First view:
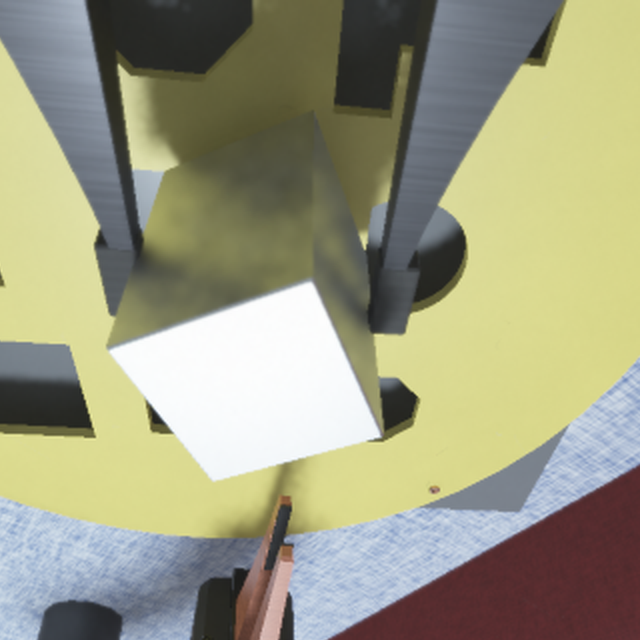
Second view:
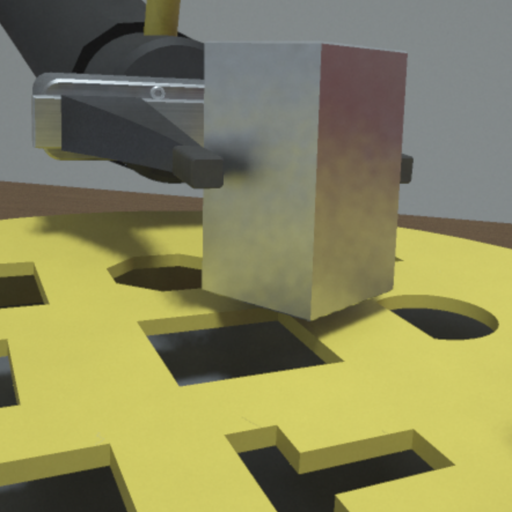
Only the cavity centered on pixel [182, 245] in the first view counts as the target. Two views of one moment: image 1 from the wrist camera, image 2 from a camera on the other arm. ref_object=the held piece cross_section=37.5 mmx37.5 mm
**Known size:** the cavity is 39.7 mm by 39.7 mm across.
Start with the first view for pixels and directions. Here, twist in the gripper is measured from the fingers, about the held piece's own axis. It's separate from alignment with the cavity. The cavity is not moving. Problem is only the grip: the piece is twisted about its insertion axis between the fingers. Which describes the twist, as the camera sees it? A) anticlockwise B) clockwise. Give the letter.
A
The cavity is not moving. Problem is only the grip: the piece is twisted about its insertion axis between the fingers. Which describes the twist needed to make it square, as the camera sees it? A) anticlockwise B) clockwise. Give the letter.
B
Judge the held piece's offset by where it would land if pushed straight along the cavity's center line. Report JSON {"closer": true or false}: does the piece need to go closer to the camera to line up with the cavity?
{"closer": false}
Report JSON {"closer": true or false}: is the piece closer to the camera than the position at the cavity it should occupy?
{"closer": true}
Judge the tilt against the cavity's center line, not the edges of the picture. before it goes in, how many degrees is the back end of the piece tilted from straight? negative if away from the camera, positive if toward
+3°
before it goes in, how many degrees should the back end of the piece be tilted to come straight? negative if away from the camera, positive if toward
-3°
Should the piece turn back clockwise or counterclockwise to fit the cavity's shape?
clockwise
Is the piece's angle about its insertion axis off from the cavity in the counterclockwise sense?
Yes.
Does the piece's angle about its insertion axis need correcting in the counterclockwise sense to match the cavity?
No.
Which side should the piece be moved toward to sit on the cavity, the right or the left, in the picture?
left
